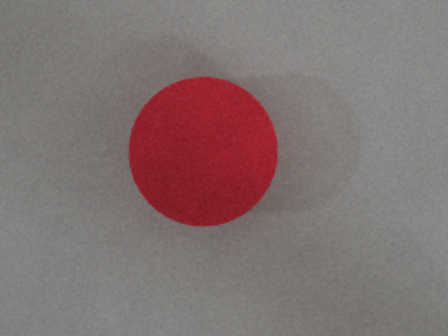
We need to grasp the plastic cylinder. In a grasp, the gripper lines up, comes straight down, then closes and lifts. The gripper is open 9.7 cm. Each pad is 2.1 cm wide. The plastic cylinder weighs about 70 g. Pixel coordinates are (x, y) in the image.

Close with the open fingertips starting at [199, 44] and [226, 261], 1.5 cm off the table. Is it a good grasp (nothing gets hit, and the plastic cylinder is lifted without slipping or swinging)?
Yes.
